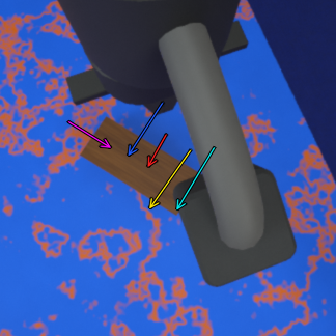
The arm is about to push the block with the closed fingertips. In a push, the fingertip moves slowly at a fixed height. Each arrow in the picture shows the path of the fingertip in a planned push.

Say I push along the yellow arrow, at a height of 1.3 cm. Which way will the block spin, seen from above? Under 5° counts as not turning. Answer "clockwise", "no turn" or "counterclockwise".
clockwise
